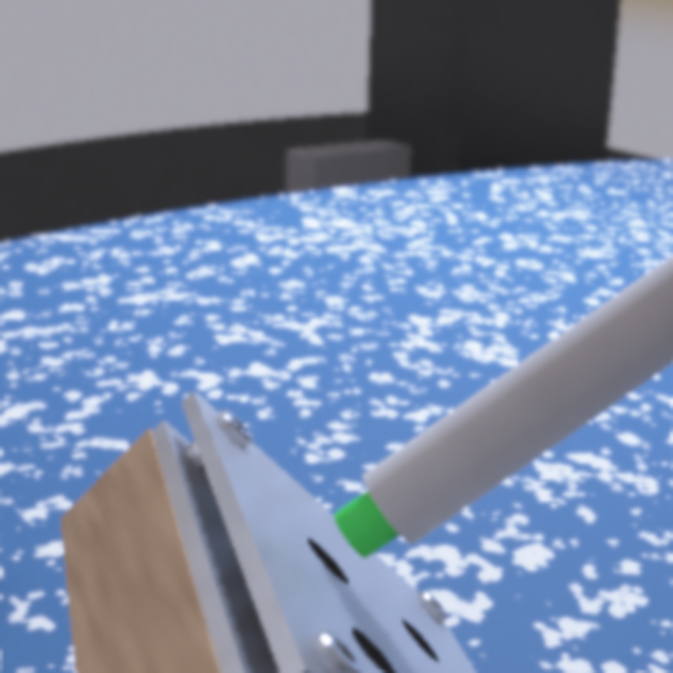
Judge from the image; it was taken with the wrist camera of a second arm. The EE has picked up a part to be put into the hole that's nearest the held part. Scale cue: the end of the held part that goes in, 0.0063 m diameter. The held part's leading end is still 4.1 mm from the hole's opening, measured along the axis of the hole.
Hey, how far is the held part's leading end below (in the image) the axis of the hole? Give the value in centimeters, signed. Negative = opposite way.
-0.04

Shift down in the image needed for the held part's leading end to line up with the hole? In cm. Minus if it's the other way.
+0.04

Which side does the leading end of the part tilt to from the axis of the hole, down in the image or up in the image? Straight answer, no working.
up

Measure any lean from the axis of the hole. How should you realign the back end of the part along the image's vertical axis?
Tilt it up

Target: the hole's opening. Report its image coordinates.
(328, 560)

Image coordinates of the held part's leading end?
(349, 536)

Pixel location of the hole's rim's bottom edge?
(348, 583)

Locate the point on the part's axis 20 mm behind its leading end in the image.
(493, 435)

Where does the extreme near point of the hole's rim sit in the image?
(323, 564)

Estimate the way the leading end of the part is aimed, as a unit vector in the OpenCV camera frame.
[-0.78, 0.55, 0.29]

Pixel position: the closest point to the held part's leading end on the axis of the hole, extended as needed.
(353, 537)

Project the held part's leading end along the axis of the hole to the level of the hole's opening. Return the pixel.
(324, 559)
